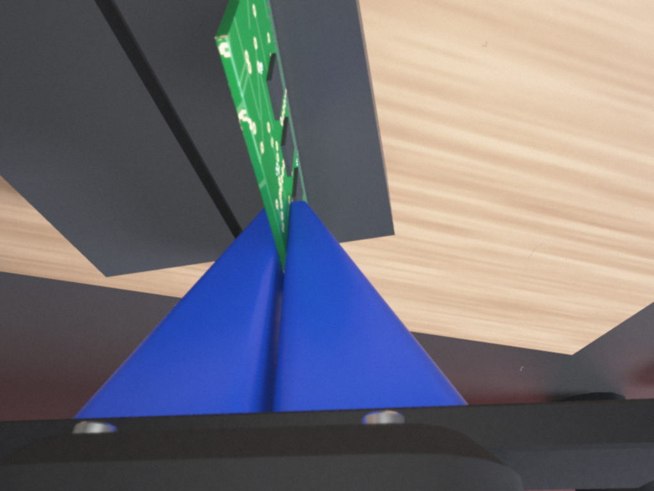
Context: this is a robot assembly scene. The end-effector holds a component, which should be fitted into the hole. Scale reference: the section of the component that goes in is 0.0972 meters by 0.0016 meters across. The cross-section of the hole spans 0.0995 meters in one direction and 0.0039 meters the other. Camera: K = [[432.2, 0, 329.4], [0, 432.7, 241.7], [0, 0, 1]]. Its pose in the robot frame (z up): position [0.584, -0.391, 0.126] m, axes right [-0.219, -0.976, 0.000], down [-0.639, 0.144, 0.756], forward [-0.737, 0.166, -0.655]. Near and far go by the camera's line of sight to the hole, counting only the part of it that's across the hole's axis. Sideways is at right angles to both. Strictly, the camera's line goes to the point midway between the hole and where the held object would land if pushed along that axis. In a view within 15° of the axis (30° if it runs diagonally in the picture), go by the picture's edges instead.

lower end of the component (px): x=296, y=159
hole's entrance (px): x=167, y=110
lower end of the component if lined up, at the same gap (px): x=165, y=113
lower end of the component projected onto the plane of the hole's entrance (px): x=296, y=155

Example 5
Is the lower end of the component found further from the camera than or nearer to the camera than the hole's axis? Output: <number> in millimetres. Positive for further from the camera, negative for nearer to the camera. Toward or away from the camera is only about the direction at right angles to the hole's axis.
2.3

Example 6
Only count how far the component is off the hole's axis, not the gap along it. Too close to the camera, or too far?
Too far.

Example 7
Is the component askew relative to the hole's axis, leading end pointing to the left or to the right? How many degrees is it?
0 deg

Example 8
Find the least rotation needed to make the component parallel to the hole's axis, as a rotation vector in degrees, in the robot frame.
[0, 0, 0]

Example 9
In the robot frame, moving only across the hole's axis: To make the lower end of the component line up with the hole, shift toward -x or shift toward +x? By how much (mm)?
+x, 20.3 mm

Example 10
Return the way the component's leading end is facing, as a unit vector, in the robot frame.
[0.00, 0.00, -1.00]

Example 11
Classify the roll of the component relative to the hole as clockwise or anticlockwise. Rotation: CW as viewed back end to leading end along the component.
clockwise
